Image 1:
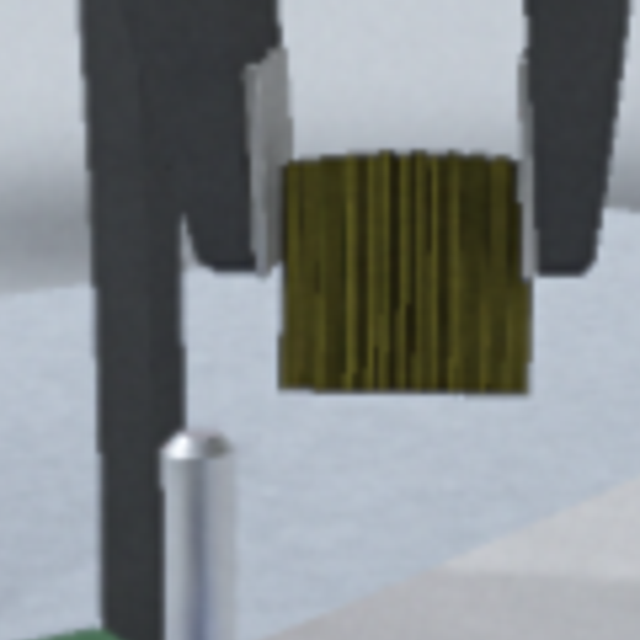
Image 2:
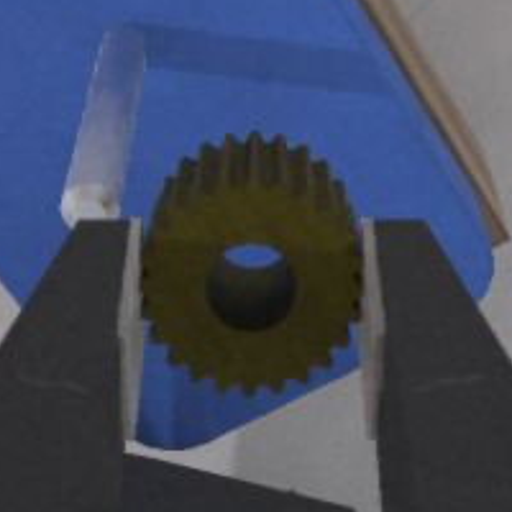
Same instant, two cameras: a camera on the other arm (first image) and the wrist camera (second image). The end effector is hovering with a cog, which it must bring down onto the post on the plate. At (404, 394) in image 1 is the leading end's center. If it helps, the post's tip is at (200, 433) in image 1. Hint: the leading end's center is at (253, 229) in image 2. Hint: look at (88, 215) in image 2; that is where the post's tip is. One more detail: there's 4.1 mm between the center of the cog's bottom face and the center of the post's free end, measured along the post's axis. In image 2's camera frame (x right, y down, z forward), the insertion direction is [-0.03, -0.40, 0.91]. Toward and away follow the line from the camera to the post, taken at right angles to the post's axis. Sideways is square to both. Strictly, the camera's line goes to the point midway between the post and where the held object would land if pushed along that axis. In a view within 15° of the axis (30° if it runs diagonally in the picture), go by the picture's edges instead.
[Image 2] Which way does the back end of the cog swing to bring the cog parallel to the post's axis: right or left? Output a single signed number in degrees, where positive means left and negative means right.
-2
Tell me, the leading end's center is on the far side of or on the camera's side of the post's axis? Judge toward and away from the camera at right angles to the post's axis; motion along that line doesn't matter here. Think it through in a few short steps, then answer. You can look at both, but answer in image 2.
Image 2: leading end at (253, 229), post at (88, 215)
Image 1: leading end at (404, 394), post at (200, 433)
Let g be the gap along the axis, d the offset away from image 2's camera, and s the offset to the right in image 2
s ≈ 19.0 mm
In image 2 it looks -2.0 mm out along the axis: 0.51 g + 0.85 d - 0.09 s = -2.0
In image 1 it looks 2.9 mm out along the axis: 0.97 g - 0.23 d - 0.09 s = 2.9
Solving: g = 4.1 mm, d = -2.8 mm
Answer: Camera's side
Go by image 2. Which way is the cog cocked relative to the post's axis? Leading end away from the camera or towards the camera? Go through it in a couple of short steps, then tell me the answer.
If it were straight, the cog would be seen about 31° from end-on
It's seen about 17° from end-on
Its back end leans 31 - 17 = 14° towards the camera, so its leading end points away from the camera
Answer: Away
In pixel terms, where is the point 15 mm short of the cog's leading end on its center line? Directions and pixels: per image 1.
(406, 225)
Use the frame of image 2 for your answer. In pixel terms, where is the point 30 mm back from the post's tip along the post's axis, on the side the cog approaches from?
(55, 372)
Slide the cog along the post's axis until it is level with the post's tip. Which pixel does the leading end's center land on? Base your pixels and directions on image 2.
(253, 211)
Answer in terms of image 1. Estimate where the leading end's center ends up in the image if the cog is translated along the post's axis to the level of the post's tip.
(403, 439)
